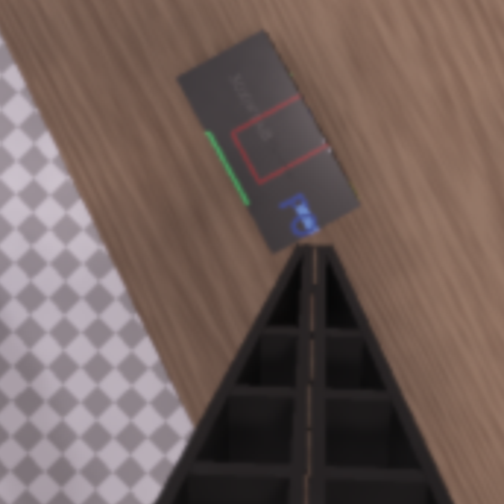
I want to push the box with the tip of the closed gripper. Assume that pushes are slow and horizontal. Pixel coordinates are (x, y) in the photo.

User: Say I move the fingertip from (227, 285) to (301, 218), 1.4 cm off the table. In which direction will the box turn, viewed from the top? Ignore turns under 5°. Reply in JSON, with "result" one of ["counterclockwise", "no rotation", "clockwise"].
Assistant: {"result": "counterclockwise"}
